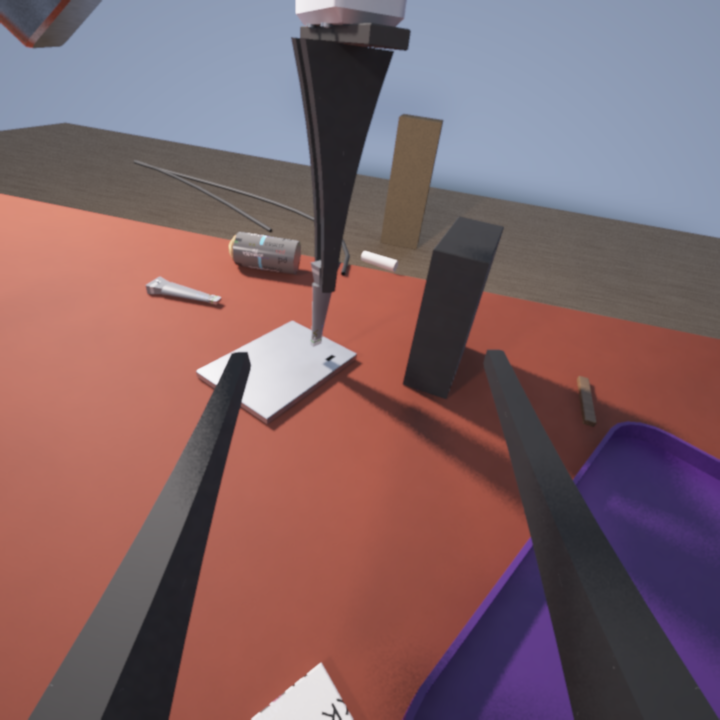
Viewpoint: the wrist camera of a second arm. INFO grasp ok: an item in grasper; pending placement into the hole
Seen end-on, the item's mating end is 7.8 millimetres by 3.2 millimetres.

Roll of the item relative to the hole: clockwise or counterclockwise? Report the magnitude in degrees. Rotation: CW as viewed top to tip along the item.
Can't tell exactly from this view: somewhere between 29.0 degrees clockwise and 8.0 degrees counterclockwise. I'd look again from closer, or from another side.
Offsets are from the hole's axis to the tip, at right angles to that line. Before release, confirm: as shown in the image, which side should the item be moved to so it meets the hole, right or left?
Right
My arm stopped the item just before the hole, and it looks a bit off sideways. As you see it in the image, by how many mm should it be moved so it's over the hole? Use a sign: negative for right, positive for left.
-11 mm
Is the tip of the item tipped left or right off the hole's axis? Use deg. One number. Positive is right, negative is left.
-3.1
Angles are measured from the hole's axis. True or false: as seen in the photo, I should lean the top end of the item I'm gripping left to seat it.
True
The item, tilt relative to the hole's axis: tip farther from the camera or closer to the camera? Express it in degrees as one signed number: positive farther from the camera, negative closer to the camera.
-0.9
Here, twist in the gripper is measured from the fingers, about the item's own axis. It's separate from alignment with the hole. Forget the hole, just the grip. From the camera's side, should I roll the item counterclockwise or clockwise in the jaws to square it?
clockwise
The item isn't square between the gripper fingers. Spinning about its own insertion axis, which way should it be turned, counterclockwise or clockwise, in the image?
clockwise
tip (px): [315, 344]
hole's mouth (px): [330, 357]
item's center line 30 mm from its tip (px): [320, 307]
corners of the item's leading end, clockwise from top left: [310, 344], [318, 341], [321, 343], [313, 347]
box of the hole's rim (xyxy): [324, 354, 336, 361]
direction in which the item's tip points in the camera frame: [-0.17, 0.80, 0.57]
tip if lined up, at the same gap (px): [331, 346]
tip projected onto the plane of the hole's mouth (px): [315, 355]
